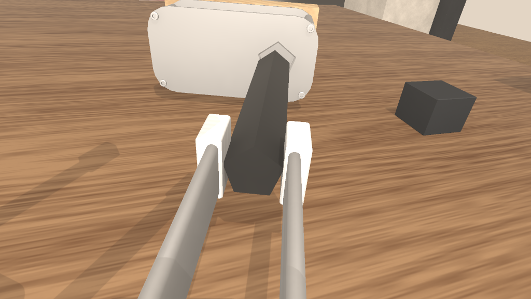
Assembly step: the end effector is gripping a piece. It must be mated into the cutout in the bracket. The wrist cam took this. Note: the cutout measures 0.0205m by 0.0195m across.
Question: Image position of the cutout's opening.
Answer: [276, 62]
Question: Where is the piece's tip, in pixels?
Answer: [273, 66]
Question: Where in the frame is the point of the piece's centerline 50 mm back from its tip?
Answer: [266, 102]
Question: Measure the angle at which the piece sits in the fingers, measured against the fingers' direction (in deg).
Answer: 0°
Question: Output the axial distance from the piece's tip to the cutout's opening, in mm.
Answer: 8 mm
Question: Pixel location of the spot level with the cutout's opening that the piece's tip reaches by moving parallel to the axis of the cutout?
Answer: [274, 62]
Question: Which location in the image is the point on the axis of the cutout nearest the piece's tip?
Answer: [275, 65]
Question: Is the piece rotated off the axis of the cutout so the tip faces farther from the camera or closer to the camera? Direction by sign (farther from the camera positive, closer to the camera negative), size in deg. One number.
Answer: 0
